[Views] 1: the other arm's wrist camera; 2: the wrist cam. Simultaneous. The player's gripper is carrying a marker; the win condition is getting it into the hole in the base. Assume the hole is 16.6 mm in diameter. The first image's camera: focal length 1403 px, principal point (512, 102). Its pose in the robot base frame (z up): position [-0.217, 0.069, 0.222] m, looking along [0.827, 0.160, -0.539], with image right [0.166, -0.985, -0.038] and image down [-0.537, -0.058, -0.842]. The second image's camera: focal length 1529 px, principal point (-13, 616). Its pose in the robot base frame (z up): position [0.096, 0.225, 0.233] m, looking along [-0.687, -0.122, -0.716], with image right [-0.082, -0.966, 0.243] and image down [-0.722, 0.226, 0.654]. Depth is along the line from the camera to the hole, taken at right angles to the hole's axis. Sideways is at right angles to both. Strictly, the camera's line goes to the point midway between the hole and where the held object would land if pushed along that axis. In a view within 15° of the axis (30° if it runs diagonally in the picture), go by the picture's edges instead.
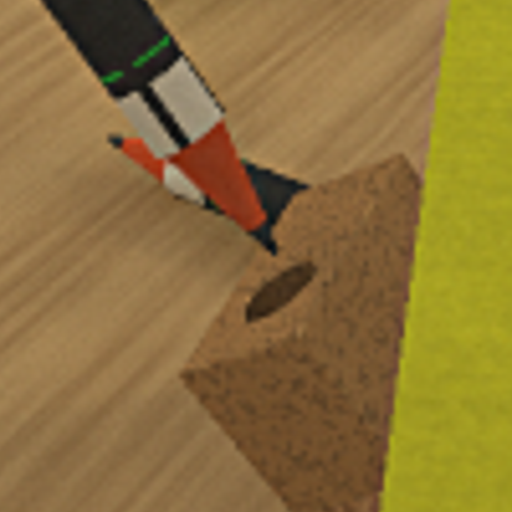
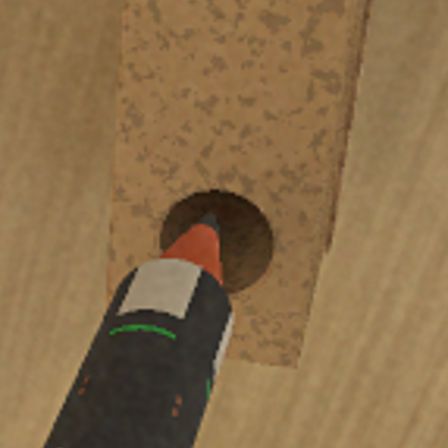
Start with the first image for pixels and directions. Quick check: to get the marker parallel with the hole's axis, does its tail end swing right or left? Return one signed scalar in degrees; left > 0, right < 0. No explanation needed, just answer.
+1
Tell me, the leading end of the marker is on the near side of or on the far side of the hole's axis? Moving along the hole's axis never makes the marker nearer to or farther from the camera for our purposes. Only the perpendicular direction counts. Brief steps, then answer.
The first image: leading end at (276, 253), hole at (278, 288)
The second image: leading end at (210, 218), hole at (215, 246)
Let g be the gap along the axis, d the offset away from the first image's camera, and s the offset to the right in the first image
s ≈ 3.8 mm
In the first image it looks 5.7 mm out along the axis: 0.93 g + 0.37 d = 5.7
In the second image it looks -1.9 mm across the axis (right is positive): -0.8 d + 0.6 s = -1.9
Solving: g = 4.1 mm, d = 5.2 mm
Answer: far side
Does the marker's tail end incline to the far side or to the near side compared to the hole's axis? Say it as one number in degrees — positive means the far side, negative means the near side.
+2
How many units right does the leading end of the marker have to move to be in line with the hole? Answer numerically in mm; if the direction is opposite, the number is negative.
-3.8
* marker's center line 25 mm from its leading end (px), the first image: (203, 151)
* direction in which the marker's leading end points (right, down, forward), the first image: [0.50, 0.81, 0.31]
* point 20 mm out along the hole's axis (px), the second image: (191, 317)
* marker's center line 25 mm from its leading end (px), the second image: (177, 300)
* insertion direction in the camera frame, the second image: [0.27, -0.65, 0.71]
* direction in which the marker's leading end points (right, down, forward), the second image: [0.28, -0.61, 0.74]
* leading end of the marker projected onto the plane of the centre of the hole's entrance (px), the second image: (215, 204)
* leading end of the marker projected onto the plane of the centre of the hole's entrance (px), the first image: (288, 268)
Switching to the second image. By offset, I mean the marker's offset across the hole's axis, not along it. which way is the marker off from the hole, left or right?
left
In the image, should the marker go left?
No
